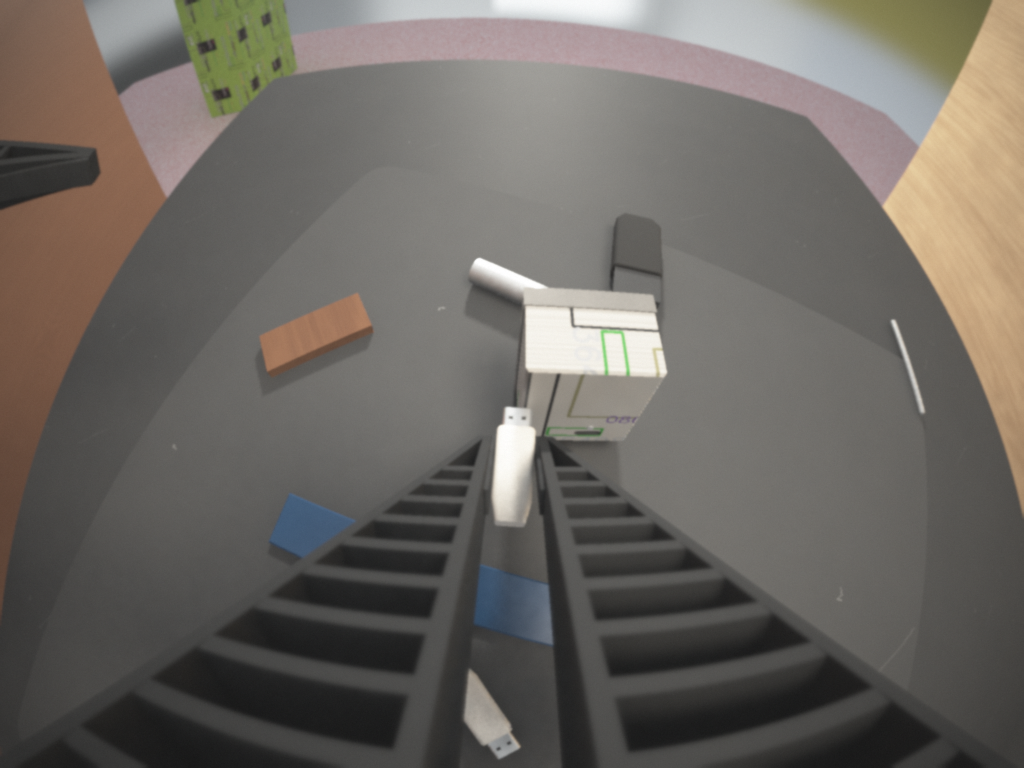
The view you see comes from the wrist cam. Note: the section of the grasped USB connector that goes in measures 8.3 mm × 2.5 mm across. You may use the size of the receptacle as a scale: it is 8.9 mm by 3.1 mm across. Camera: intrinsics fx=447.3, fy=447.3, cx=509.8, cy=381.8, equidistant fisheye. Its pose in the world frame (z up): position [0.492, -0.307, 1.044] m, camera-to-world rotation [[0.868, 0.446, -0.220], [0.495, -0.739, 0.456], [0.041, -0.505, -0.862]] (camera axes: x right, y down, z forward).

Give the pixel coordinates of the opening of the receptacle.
(587, 433)
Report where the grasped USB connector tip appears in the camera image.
(517, 409)
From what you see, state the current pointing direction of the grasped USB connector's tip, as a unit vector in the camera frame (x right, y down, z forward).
[0.07, -0.86, 0.51]
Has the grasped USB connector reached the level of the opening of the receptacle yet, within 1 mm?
Yes
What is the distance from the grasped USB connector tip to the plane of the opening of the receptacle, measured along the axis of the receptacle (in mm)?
0.4
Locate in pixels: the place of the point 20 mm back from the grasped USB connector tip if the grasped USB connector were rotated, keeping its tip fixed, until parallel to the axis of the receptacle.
(517, 476)
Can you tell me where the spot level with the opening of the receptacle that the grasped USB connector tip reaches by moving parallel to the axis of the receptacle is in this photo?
(517, 408)
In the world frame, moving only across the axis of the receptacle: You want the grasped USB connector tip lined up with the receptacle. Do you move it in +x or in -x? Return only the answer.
+x
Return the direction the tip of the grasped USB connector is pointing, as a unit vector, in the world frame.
[-0.43, 0.90, 0.00]
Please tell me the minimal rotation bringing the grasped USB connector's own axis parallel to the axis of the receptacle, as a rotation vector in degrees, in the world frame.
[0, 0, 3]
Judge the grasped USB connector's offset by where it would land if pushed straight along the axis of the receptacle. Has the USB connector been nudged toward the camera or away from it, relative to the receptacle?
Toward it
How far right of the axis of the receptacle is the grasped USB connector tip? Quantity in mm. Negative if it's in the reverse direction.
-20.8
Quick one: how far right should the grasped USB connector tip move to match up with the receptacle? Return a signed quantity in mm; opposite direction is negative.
20.8
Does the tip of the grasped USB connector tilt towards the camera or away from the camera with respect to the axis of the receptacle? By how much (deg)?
0.6° away
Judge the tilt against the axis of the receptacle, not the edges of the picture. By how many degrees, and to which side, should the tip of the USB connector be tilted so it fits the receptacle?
3.2° to the left
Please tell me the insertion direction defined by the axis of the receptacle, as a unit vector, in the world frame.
[-0.48, 0.88, 0.00]
